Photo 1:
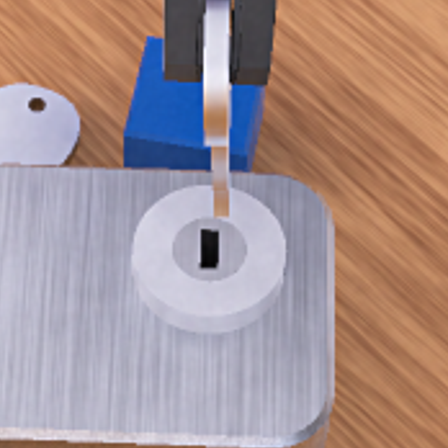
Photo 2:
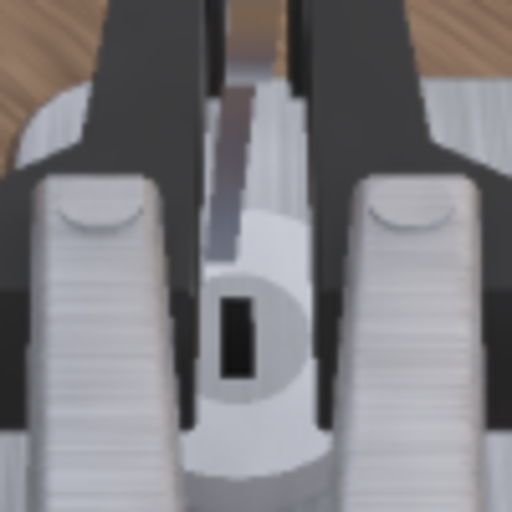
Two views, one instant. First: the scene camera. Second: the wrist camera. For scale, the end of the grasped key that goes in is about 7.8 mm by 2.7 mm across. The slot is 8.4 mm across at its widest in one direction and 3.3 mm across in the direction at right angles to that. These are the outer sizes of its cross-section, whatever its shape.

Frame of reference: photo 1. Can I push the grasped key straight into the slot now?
Not yet. Tilt the grasped key's top 3 degrees to the right, pivoting on its leading end. Move the grasped key 1.8 mm to the left and 0.6 mm away from the viewer. Then push it straight in.

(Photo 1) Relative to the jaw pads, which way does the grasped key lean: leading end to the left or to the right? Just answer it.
right
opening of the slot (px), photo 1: (209, 249)
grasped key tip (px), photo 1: (221, 211)
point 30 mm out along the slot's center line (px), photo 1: (215, 158)
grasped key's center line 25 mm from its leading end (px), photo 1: (219, 132)
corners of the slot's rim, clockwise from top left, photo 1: (201, 229), (219, 230), (218, 269), (200, 268)
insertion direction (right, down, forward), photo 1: [0.00, 0.47, 0.89]
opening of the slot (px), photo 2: (236, 337)
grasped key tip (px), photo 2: (218, 245)
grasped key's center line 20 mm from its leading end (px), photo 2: (232, 107)
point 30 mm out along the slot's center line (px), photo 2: (241, 146)
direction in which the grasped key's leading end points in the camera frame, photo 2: [-0.07, 0.70, 0.71]
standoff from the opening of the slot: 14.3 mm
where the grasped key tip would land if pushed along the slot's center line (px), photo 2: (217, 331)
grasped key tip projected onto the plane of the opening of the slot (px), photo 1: (219, 252)
